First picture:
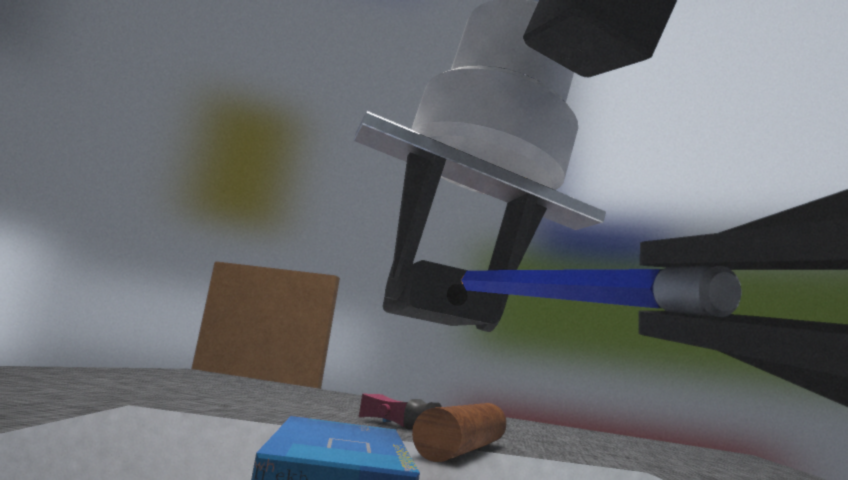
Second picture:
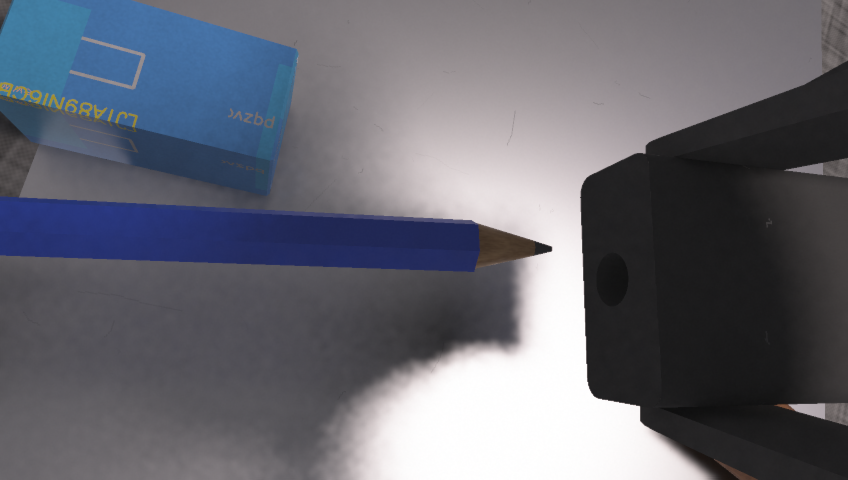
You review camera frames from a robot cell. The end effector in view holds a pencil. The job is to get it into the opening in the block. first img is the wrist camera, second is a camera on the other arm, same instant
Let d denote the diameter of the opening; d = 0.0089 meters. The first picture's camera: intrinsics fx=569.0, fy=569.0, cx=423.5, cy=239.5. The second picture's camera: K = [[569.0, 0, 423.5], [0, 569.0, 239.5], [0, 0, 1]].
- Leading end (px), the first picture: (461, 280)
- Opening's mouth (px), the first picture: (457, 294)
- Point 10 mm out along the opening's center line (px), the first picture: (465, 292)
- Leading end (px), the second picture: (551, 249)
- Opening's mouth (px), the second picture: (611, 279)
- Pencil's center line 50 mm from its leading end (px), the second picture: (208, 234)
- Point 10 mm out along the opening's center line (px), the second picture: (557, 276)
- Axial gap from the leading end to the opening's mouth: 13.1 mm
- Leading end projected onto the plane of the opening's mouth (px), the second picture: (625, 253)
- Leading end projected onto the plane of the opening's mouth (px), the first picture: (450, 283)
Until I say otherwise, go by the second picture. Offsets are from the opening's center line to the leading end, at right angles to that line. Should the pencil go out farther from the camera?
Yes
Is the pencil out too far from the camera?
No
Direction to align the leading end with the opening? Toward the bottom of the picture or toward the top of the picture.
Down
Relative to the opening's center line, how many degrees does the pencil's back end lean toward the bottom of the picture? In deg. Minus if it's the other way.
1
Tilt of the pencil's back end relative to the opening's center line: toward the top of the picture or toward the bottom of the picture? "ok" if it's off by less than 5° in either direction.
ok
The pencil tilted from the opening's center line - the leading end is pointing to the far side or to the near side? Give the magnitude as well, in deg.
Near side, 6°
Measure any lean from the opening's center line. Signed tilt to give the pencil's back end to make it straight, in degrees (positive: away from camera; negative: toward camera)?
-6°
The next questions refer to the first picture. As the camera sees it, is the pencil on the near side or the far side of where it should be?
the near side
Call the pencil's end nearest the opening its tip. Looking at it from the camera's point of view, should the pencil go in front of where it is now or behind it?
behind
